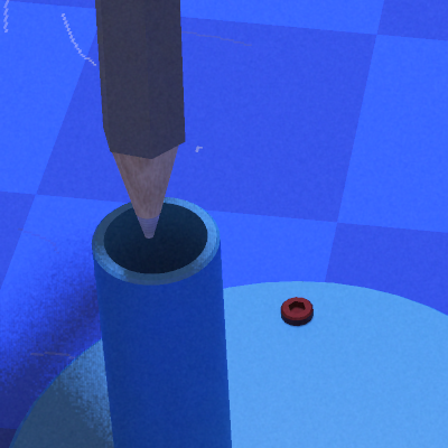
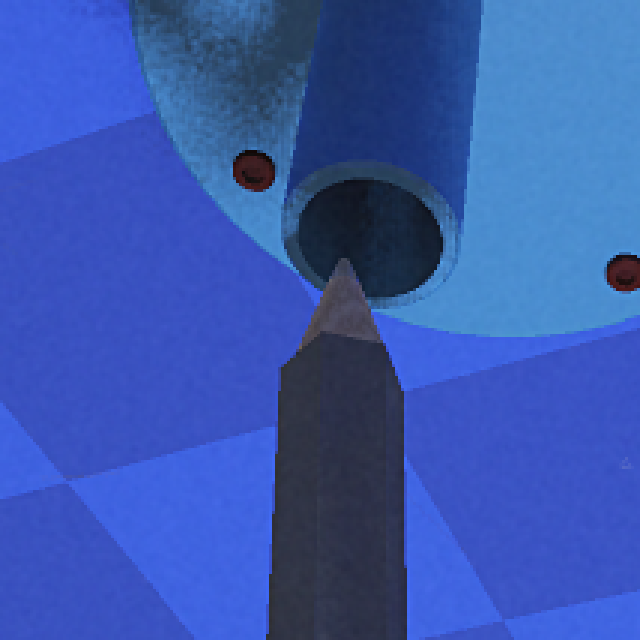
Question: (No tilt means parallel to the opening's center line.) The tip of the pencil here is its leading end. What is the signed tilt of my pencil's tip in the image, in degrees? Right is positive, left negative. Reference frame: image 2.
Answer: -5°
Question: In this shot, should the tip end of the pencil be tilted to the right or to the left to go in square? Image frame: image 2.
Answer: It should be tilted to the right.
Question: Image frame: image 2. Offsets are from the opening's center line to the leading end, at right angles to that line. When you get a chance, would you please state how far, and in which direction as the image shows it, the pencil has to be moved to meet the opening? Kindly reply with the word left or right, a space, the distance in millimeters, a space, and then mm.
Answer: right 1.9 mm
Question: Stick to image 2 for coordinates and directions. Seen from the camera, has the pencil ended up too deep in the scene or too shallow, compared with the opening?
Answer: Too deep
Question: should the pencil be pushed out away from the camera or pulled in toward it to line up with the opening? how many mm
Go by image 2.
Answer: pulled in toward the camera, 0.9 mm
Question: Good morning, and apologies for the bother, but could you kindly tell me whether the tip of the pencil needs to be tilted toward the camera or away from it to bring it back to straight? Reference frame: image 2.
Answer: Toward
